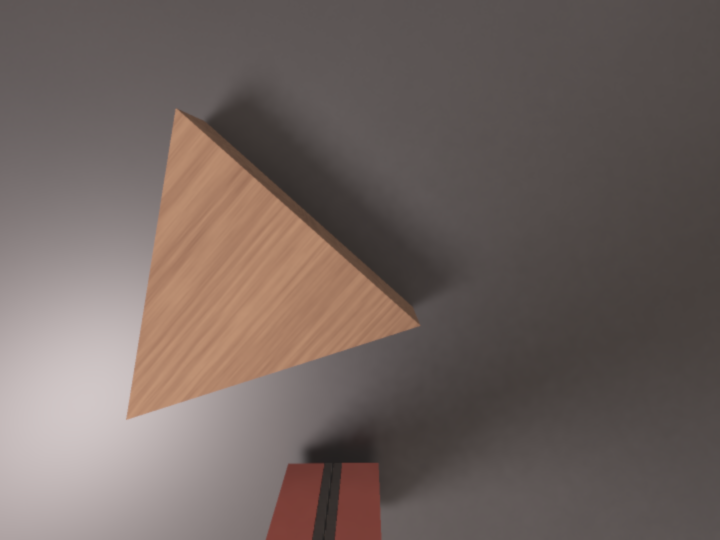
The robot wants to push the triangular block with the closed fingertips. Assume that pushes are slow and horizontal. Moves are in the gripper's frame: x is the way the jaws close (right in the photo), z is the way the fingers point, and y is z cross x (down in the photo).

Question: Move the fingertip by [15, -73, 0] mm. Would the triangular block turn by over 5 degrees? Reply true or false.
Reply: true
